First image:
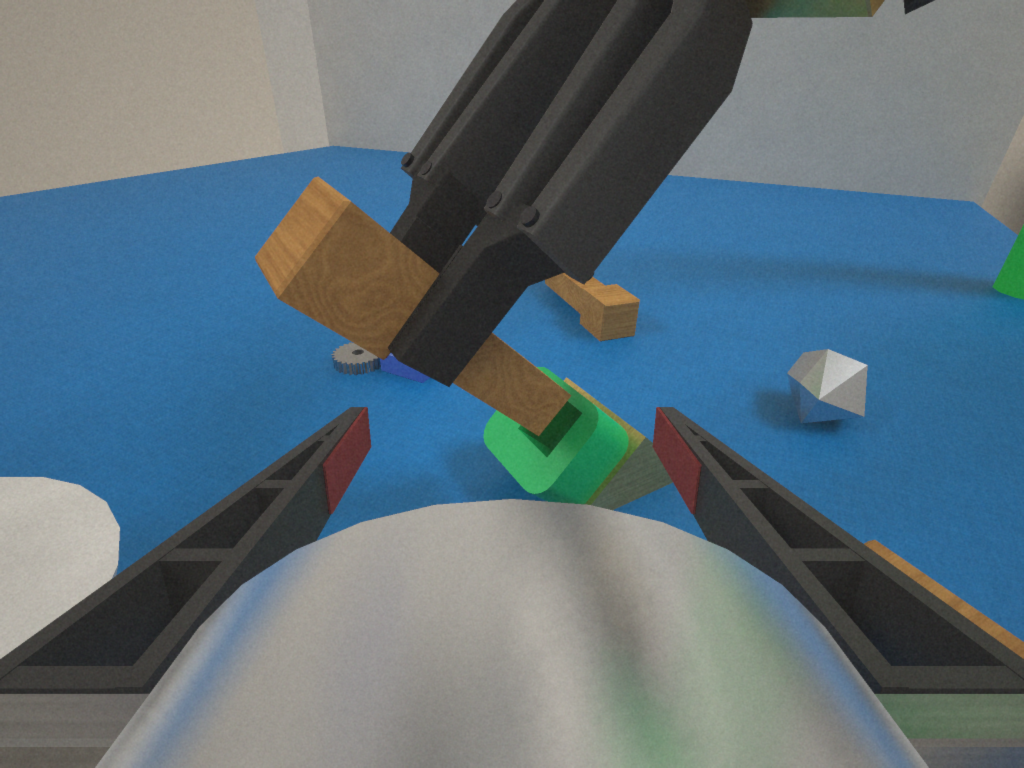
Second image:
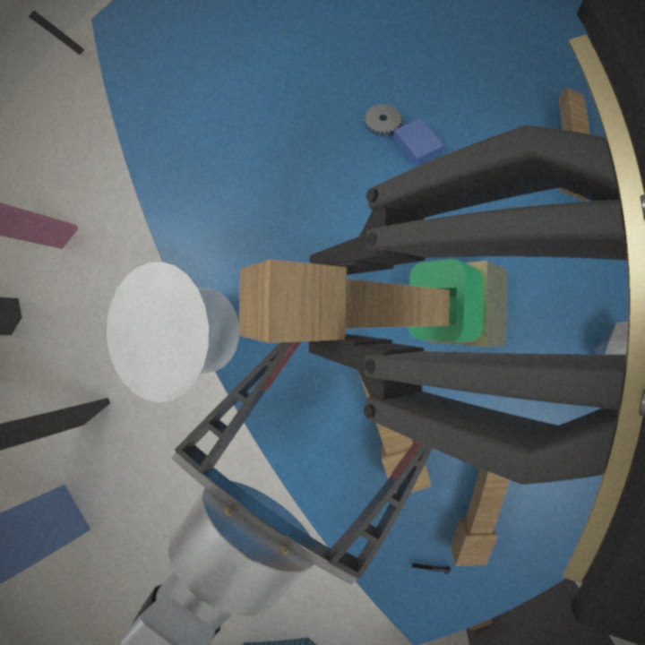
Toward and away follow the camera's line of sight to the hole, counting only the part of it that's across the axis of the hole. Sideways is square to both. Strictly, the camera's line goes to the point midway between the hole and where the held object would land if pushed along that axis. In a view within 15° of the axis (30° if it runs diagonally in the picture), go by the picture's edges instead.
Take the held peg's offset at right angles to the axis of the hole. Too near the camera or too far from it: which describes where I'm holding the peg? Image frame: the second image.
Too near the camera.
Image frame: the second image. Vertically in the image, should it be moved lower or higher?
Higher
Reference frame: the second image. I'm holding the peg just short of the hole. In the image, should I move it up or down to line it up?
up
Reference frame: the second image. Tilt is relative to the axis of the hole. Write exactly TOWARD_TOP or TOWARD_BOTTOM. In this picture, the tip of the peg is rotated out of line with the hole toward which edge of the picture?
TOWARD_TOP
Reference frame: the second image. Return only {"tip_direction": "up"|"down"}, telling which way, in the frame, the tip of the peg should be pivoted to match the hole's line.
{"tip_direction": "down"}
